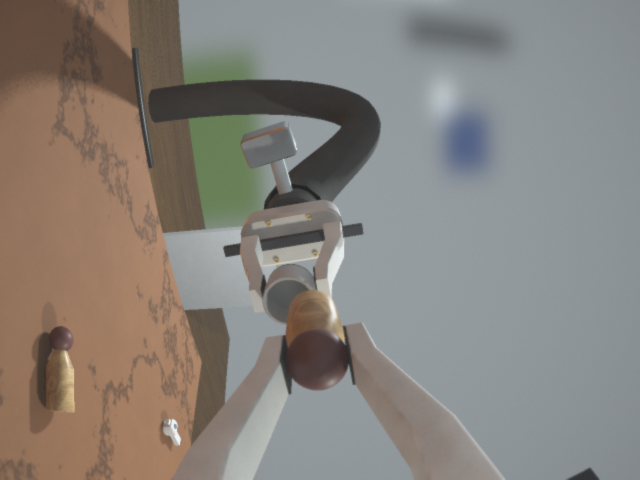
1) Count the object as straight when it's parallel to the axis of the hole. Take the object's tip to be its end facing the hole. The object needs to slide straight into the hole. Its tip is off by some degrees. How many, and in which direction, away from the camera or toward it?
9 degrees, away from the camera.

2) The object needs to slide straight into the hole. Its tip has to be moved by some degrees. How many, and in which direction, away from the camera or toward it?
9 degrees, toward the camera.

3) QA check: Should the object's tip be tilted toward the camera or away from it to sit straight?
The tip should be tilted 9° toward the camera.

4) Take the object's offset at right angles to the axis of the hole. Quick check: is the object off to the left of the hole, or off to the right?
It's off to the right.

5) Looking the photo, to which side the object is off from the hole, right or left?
Right

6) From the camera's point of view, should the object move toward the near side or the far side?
Toward the near side.
